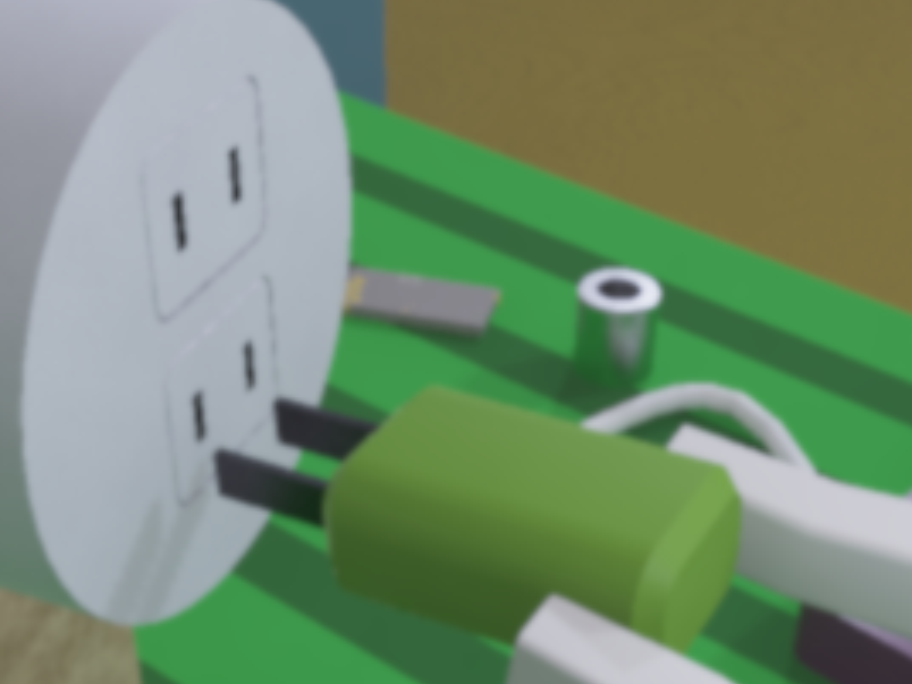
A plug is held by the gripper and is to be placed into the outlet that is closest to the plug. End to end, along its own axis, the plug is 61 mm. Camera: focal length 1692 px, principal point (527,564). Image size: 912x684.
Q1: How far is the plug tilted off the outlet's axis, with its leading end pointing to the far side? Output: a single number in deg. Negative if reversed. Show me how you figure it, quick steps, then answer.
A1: If it were straight, the plug would be seen about 65° from end-on
It's seen about 58° from end-on
Its rear end leans 65 - 58 = 7° to the near side, so its leading end points to the far side
So: 7
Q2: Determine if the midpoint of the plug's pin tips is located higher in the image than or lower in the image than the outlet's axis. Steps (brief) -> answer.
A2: Leading end at (246,444), outlet at (224,390)
Gap along the axis ≈ 5.5 mm
Pushed straight in, it lands at (207,433)
Its miss has a component of 46.3 px toward the bottom of the picture
Scale that way ≈ 8.03 px/mm
Offset = 46.3 / 8.03 = 5.8 mm
So: lower
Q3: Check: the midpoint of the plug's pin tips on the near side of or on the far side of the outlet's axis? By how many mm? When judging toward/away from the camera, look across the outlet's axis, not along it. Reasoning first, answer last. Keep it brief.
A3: Leading end at (246,444), outlet at (224,390)
Gap along the axis ≈ 5.5 mm
Pushed straight in, it lands at (207,433)
Its miss has a component of 6.2 px to the near side
Scale that way ≈ 3.64 px/mm
Offset = 6.2 / 3.64 = 1.7 mm
So: 1.7 mm to the near side
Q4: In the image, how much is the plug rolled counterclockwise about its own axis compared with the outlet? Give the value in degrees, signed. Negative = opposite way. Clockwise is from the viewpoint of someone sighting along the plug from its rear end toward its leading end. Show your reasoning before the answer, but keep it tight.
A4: Across its leading end, its midline runs from (244,422) to (249,465)
Matched to the outlet, that would run from (244,422) to (249,465)
So it's rolled about 0°
So: 0
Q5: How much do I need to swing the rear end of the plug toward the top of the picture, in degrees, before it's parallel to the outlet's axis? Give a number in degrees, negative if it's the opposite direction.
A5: 1
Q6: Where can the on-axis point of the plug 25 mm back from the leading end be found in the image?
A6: (421,497)
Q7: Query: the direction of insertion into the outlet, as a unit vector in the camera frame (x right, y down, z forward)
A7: [-0.93, -0.26, 0.26]
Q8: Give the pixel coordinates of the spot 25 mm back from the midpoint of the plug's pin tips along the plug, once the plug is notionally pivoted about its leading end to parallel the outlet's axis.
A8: (432,494)
